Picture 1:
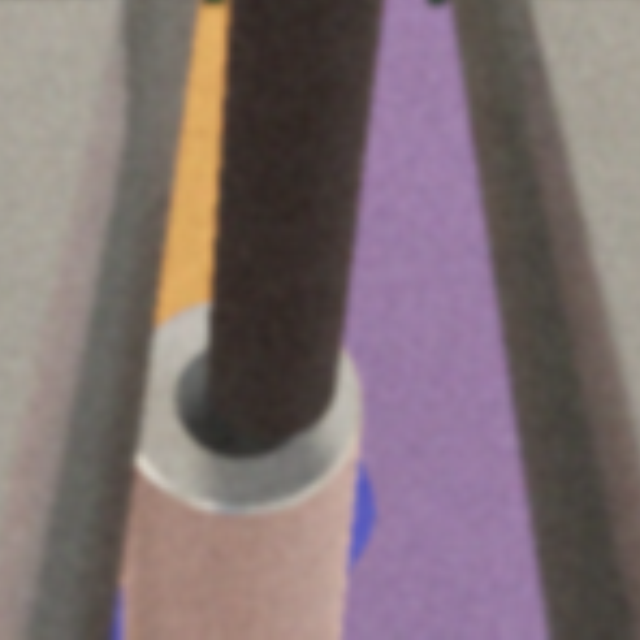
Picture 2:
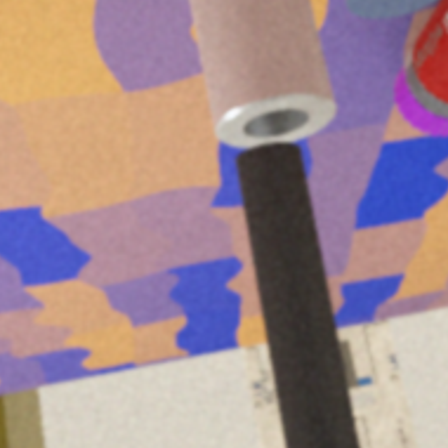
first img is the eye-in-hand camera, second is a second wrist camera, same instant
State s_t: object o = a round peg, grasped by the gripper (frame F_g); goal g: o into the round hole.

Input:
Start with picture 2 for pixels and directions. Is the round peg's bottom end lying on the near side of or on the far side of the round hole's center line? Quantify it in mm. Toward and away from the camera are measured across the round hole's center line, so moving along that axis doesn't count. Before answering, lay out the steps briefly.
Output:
Picture 2: tip at (268,154), round hole at (276,123)
Picture 1: tip at (271,378), round hole at (241,397)
Let g be the gap along the axis, d the offset away from picture 2's camera, and s the offset to the right in picture 2
s ≈ -2.4 mm
In picture 2 it looks 4.7 mm out along the axis: 0.93 g + 0.37 d = 4.7
In picture 1 it looks 1.5 mm out along the axis: 0.56 g + 0.83 d = 1.5
Solving: g = 5.9 mm, d = -2.2 mm
Answer: 2.2 mm to the near side
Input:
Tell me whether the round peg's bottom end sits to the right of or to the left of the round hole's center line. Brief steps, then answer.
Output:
Tip at (268,154), round hole at (276,123)
Gap along the axis ≈ 5.9 mm
Pushed straight in, it lands at (261,121)
Its miss has a component of 14.4 px left
Scale that way ≈ 6.07 px/mm
Offset = 14.4 / 6.07 = 2.4 mm
Answer: left
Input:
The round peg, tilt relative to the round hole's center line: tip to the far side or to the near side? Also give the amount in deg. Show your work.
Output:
Tip at (268,154)
30 mm back along its center line: (302,336)
If it were straight, that would be at (306,335)
The difference has a component of 0.0 px to the far side
At about 1.26 px/mm, that's 0.0 / 1.26 = 0.0 mm
Its tail end leans asin(0.0 / 30) = 0° that way
Answer: 0°
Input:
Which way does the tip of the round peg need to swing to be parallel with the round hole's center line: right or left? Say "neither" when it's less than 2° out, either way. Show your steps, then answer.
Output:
Tip at (268,154)
30 mm back along its center line: (302,336)
If it were straight, that would be at (306,335)
The difference has a component of 4.4 px left
At about 6.58 px/mm, that's 4.4 / 6.58 = 0.7 mm
Its tail end leans asin(0.7 / 30) = 1° that way, so its tip points right
Answer: neither
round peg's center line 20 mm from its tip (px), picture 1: (286,219)
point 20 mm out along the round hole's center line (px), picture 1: (247,244)
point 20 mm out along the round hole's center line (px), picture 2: (301,237)
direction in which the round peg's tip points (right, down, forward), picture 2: [-0.17, -0.92, 0.36]
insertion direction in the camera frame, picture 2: [-0.19, -0.91, 0.36]
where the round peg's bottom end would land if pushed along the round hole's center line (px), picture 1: (268,421)
